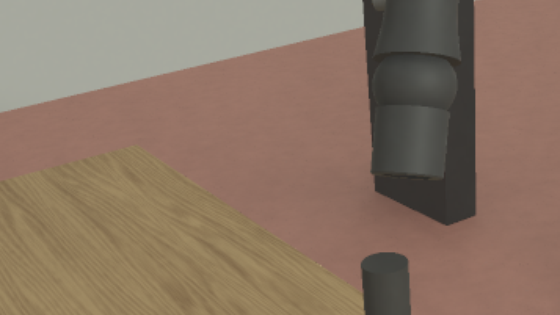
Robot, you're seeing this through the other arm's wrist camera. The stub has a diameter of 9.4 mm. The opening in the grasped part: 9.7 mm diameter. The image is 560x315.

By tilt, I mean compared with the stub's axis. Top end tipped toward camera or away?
away
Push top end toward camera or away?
toward
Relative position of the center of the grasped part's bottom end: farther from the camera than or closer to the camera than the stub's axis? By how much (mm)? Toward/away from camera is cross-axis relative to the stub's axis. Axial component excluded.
Farther, 0.9 mm
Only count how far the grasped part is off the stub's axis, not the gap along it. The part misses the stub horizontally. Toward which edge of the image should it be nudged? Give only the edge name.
left
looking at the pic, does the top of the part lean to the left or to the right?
right
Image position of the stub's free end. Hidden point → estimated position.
(384, 262)
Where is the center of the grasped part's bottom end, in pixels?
(406, 176)
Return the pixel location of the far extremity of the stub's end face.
(384, 252)
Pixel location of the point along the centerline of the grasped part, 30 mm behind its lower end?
(420, 16)
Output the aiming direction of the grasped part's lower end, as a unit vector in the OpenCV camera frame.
[-0.08, 1.00, 0.06]
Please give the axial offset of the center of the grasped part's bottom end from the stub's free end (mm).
17.5 mm
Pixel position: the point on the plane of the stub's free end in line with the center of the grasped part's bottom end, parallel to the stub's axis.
(410, 259)
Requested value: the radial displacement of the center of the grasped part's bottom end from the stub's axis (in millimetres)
5.2 mm
